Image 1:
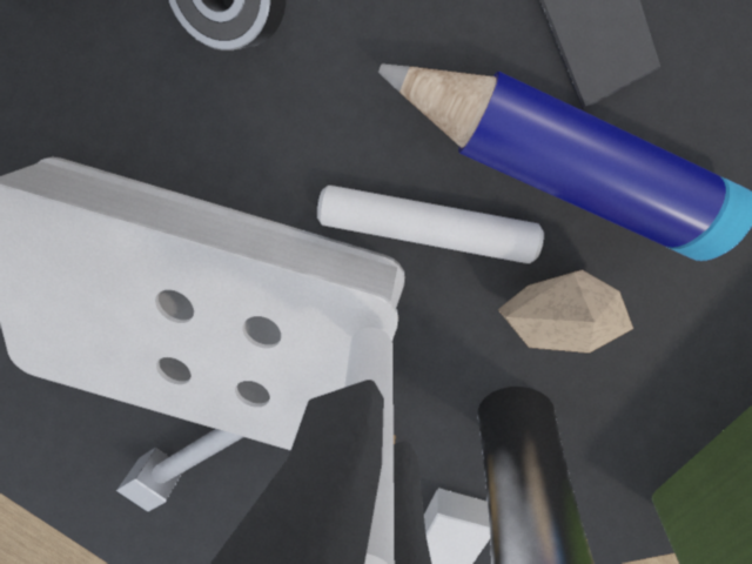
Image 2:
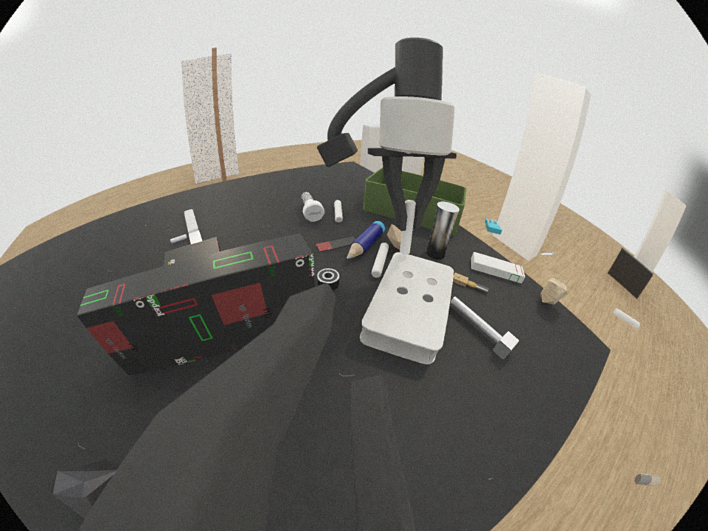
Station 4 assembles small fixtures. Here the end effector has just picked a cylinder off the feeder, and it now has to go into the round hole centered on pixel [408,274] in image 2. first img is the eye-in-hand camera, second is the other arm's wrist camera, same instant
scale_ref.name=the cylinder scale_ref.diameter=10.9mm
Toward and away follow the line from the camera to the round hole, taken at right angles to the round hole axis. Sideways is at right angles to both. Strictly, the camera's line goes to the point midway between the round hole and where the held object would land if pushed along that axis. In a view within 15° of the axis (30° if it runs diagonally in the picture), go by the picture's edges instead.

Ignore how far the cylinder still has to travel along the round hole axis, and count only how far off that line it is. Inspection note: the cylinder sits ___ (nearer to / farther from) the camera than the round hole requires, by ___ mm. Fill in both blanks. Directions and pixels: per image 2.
Farther from, 30.9 mm

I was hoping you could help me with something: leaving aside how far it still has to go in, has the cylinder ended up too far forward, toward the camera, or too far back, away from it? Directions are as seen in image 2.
back

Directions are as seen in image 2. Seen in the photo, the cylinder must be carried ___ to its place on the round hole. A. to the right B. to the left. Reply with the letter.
A

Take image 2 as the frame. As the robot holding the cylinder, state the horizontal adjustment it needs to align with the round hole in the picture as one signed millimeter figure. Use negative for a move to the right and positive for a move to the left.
-8.9 mm

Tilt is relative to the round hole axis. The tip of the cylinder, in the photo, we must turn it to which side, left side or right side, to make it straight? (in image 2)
left

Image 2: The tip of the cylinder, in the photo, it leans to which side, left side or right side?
right

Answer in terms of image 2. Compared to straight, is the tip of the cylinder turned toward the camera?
Yes

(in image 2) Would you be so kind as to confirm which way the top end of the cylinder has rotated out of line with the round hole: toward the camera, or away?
Away
